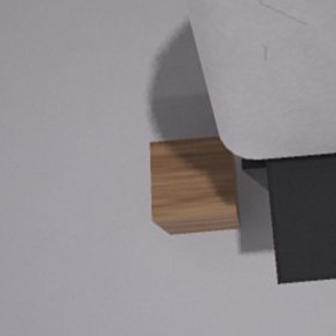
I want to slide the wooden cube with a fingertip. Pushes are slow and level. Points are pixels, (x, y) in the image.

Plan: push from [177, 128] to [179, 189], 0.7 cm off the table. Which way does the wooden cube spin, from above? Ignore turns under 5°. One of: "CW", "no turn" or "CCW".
CCW
